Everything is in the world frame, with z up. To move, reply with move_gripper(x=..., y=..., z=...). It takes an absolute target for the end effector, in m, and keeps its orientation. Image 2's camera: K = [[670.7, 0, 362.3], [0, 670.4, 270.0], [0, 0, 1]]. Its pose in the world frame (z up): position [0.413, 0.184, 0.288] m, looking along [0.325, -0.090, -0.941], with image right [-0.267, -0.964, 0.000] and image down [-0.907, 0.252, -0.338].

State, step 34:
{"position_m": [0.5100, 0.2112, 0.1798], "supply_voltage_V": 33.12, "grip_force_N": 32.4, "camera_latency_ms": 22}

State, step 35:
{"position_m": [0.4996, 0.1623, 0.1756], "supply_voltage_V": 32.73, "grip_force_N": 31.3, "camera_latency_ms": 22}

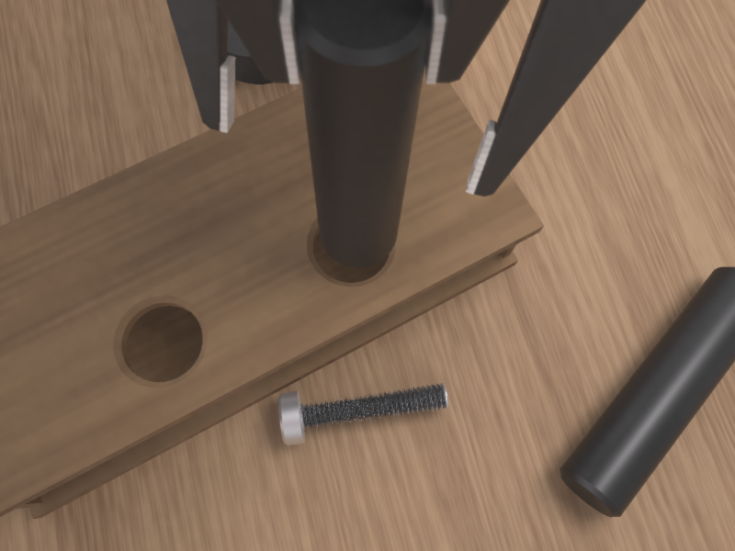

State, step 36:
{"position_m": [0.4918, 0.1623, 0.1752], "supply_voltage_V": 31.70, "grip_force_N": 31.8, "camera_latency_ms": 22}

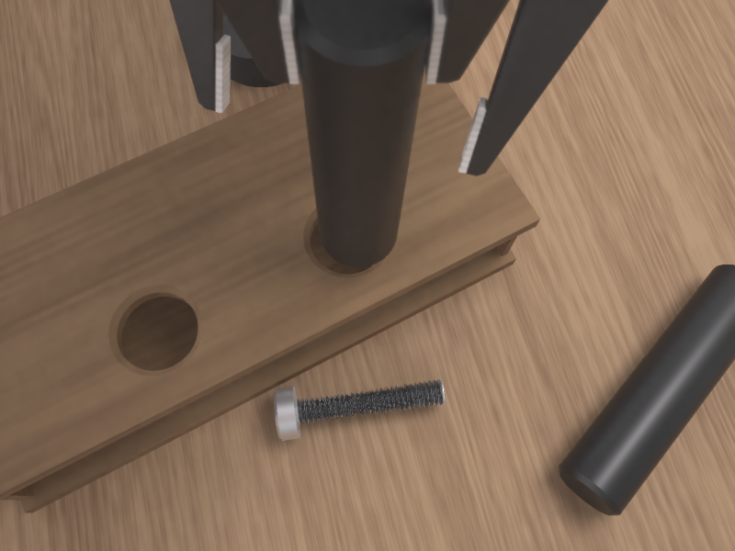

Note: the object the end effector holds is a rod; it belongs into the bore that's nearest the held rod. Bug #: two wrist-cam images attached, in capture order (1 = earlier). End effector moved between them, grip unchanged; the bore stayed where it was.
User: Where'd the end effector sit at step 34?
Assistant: [0.5100, 0.2112, 0.1798]
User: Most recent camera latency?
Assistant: 22 ms
